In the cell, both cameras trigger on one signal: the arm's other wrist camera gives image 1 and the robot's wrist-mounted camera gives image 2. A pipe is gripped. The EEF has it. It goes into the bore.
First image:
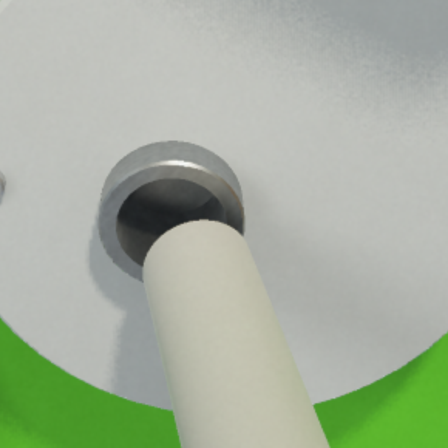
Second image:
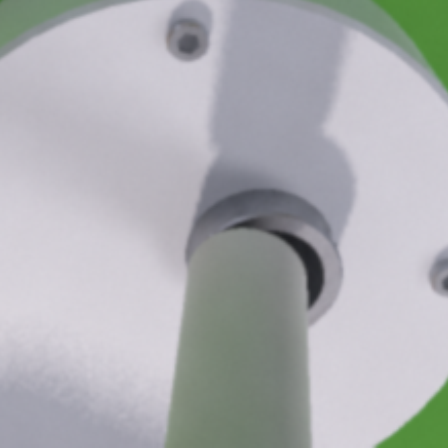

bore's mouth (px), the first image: (171, 227)
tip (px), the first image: (197, 267)
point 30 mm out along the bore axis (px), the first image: (170, 360)
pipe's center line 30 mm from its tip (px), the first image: (242, 412)
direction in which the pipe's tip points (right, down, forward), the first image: [-0.18, -0.34, 0.92]
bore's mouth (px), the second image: (266, 279)
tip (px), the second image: (246, 279)
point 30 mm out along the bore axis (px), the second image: (305, 432)
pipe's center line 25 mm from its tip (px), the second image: (240, 404)
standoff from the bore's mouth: 5 mm
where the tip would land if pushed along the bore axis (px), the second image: (241, 257)
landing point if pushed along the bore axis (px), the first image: (196, 248)
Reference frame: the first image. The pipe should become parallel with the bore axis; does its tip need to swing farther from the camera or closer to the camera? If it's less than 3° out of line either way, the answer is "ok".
ok
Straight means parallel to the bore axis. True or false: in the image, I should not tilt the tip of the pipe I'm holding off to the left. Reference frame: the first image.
True
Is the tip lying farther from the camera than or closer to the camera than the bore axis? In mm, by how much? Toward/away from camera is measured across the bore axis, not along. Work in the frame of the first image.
farther, 4 mm
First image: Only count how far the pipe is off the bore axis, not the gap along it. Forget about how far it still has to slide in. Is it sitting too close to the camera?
No
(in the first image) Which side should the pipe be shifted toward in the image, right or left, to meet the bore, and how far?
Left, 4 mm
